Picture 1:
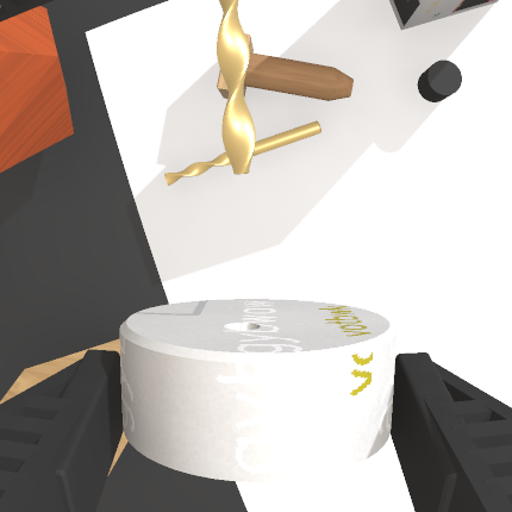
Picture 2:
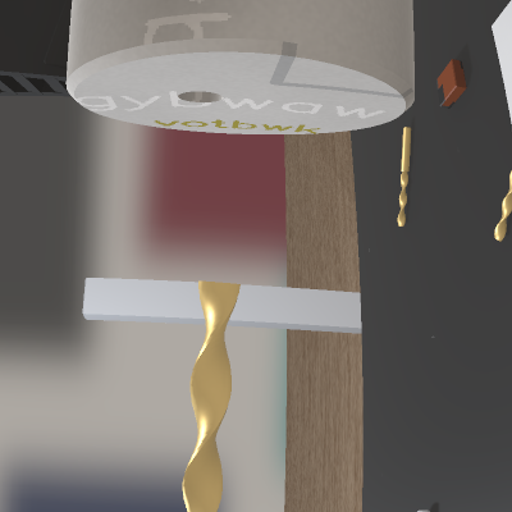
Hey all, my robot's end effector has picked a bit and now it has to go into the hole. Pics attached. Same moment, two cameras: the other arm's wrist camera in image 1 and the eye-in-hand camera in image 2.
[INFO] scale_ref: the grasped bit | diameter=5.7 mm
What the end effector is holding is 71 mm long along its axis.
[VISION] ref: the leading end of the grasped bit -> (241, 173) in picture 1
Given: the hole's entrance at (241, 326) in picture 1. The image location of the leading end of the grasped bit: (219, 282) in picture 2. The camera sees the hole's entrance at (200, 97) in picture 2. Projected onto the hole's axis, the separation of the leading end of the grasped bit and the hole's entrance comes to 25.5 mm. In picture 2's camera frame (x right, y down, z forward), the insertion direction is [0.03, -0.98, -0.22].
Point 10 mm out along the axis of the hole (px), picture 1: (242, 266)
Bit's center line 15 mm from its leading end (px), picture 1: (235, 86)
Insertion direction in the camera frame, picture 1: [-0.01, 1.00, -0.05]
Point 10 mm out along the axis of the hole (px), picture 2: (198, 168)
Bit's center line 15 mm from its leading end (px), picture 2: (210, 392)
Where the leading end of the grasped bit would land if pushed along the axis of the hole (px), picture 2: (225, 97)
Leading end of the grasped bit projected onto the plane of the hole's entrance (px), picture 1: (240, 322)
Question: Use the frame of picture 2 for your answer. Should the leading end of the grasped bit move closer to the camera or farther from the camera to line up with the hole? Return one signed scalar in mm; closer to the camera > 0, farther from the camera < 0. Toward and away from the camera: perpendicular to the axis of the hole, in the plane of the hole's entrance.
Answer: -0.3
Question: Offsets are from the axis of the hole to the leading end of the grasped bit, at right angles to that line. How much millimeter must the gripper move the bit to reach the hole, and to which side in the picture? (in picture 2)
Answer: 3.4 mm to the left
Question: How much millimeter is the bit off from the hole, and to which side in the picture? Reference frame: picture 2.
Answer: 3.4 mm to the right
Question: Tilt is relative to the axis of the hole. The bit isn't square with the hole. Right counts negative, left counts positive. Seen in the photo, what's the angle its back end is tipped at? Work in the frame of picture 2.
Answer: 2.7°
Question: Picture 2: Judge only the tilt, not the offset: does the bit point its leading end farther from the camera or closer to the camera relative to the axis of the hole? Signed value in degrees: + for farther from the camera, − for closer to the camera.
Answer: 4.5
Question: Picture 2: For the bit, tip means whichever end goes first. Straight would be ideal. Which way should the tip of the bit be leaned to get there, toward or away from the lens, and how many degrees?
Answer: Toward the lens, 4.5°
